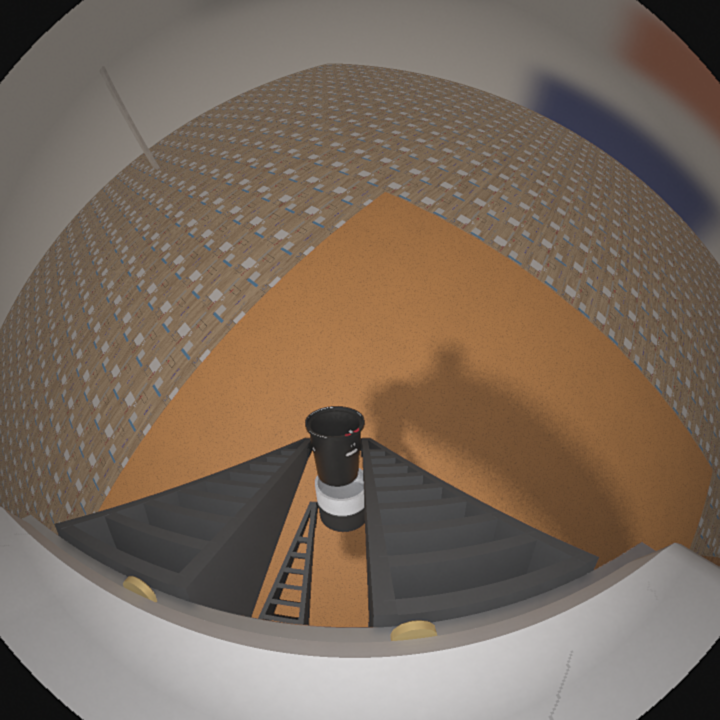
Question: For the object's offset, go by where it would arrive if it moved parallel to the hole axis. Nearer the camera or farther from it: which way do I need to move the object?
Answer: Farther from it.
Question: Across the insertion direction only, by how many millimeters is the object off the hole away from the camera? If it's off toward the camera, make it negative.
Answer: -20.5 mm
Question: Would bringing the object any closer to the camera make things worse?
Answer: Yes
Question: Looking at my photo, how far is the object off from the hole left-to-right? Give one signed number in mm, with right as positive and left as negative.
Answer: -1.9 mm
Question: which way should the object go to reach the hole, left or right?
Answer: right
